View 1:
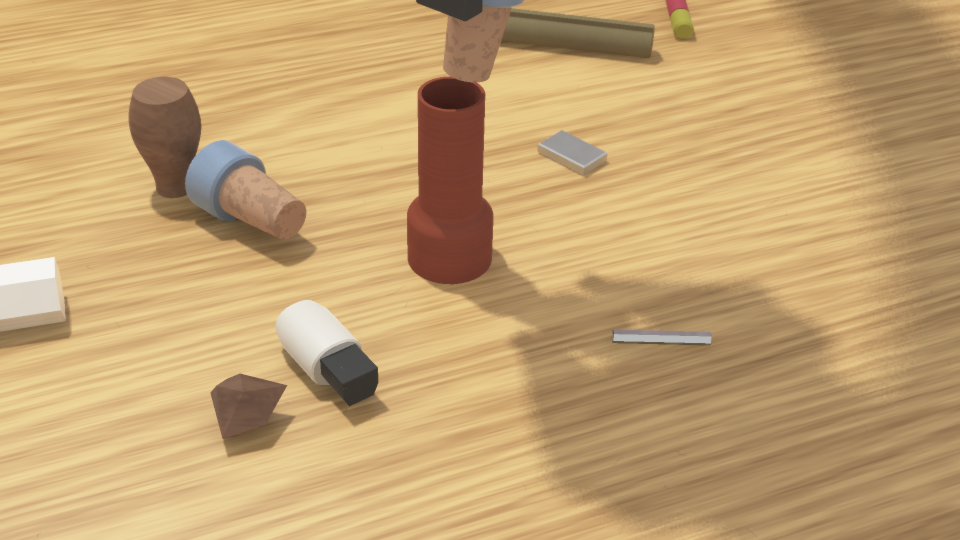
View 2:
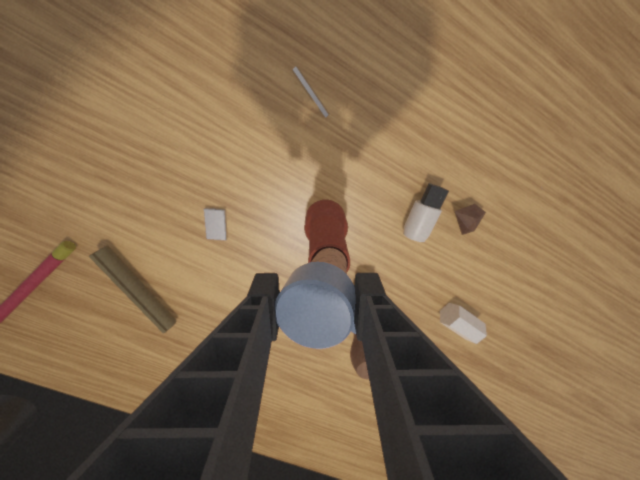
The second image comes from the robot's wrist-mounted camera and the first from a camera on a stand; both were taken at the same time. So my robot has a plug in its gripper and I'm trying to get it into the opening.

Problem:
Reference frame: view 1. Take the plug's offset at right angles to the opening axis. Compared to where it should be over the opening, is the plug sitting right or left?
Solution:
right
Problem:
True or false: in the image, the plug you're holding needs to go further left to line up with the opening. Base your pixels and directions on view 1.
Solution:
True
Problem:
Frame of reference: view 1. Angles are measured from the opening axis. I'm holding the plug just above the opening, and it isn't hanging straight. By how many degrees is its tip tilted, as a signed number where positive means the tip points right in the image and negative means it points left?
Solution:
-9.9°
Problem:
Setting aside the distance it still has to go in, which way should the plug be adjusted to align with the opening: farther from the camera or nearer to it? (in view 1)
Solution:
Farther
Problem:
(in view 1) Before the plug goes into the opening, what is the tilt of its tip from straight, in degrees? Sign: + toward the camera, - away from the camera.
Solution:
+5.7°
